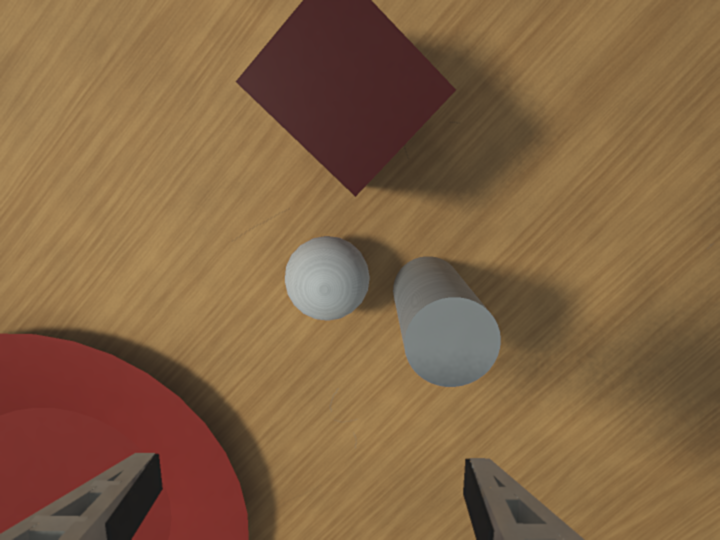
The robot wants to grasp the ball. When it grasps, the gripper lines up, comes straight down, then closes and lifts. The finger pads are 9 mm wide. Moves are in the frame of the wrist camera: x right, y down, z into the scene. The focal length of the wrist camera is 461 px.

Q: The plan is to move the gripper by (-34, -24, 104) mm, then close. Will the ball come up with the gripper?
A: No.

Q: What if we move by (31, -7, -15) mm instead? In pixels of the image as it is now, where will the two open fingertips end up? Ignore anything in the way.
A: (285, 468) and (641, 473)

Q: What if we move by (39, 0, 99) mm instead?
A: (346, 374) and (502, 376)

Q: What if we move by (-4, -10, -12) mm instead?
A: (114, 446) and (457, 452)
